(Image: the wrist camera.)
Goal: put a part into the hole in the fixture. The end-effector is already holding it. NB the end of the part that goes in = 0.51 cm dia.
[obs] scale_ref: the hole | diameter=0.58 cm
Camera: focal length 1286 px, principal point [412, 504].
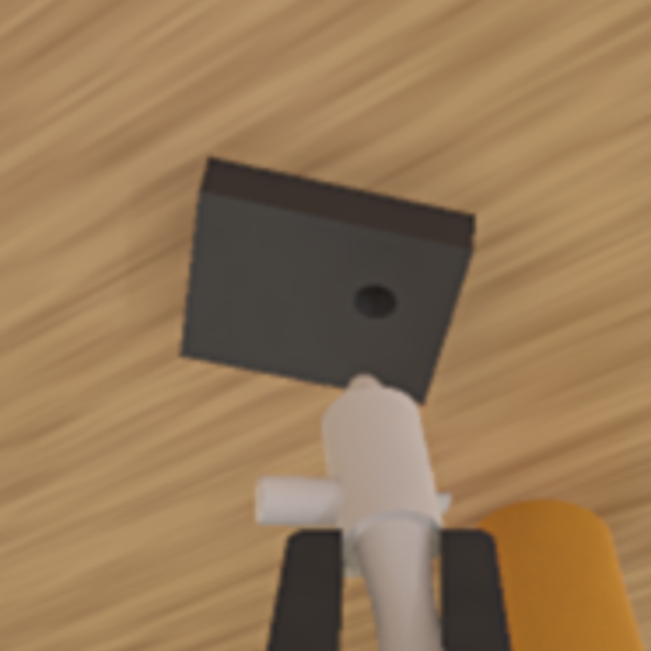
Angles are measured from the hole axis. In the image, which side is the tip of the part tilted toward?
Left

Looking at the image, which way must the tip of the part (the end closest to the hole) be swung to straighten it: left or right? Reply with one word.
right

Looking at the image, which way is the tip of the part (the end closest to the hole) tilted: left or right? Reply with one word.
left
